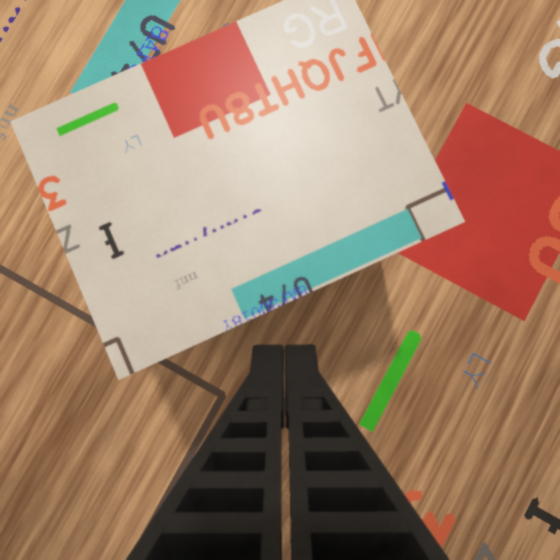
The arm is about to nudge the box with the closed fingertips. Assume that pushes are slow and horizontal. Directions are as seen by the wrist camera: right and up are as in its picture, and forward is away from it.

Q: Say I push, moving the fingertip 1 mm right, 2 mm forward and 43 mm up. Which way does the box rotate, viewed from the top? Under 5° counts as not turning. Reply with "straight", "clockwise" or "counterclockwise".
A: counterclockwise

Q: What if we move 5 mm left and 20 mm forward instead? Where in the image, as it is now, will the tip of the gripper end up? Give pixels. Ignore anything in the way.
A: [269, 340]

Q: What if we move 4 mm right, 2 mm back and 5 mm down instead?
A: [296, 372]

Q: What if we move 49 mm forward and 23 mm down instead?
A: [282, 381]

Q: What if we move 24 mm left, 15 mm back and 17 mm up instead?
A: [187, 298]

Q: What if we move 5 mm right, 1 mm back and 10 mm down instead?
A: [300, 389]

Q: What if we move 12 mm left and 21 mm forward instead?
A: [250, 340]

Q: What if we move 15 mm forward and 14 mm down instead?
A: [283, 385]
